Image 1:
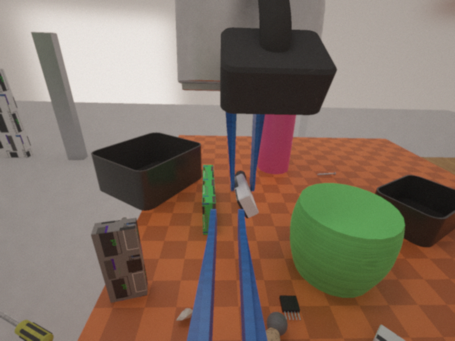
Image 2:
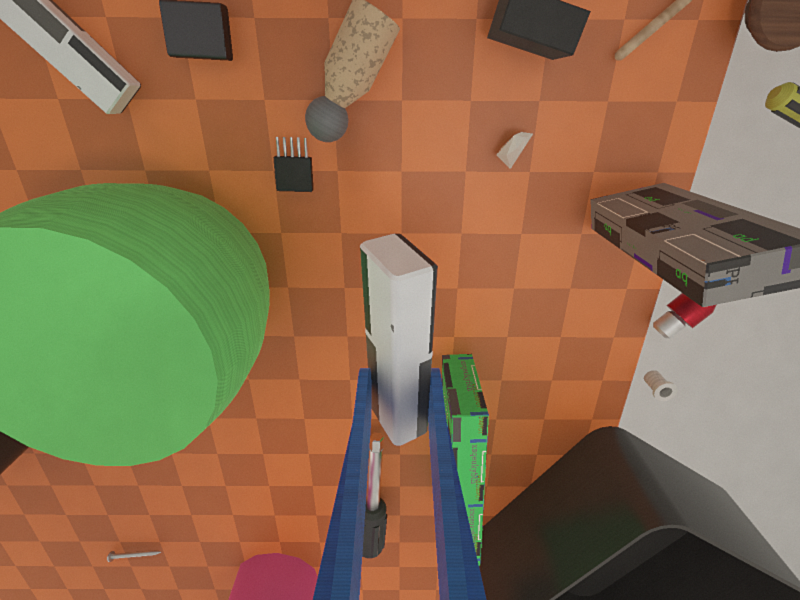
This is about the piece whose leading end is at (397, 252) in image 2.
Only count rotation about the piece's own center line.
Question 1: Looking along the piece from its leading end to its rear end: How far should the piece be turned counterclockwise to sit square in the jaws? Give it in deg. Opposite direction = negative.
-29
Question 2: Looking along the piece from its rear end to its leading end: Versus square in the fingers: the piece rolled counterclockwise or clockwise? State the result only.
clockwise
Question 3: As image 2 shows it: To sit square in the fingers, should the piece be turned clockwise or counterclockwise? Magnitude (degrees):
clockwise, 29°
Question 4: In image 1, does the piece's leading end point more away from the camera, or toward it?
toward
